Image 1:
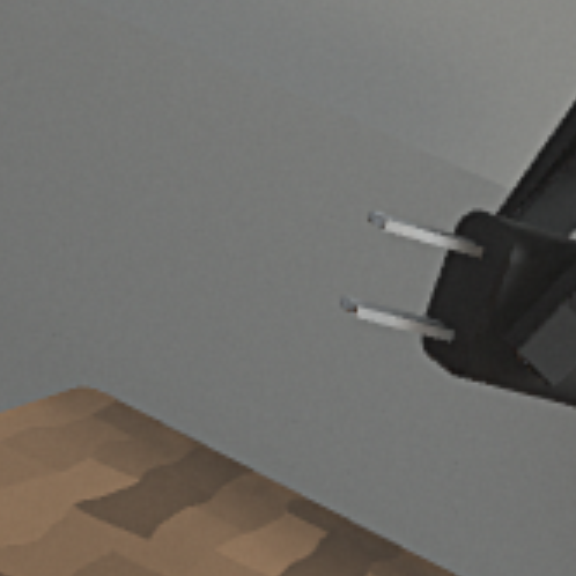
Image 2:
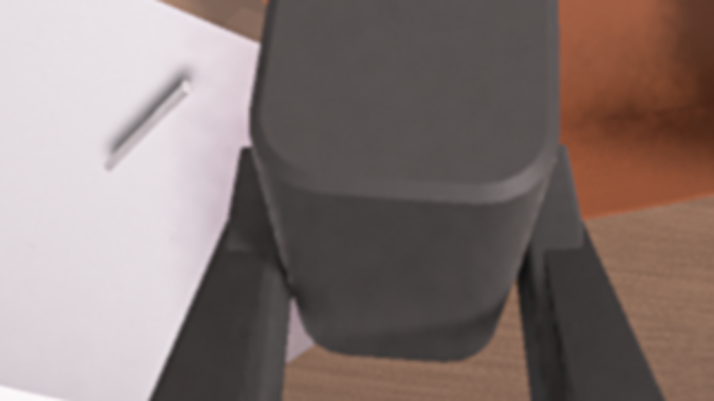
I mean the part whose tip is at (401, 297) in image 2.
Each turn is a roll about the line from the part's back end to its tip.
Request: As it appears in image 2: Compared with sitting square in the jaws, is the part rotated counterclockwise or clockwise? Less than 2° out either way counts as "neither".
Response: Clockwise

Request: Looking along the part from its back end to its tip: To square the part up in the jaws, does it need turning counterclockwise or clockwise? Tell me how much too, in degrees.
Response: Counterclockwise, 4.5°

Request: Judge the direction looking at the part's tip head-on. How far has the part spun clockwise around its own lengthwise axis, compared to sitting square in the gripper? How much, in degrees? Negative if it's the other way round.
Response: -4.5

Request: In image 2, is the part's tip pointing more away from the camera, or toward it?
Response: Away

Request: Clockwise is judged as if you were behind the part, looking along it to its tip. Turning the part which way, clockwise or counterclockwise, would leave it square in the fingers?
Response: Counterclockwise
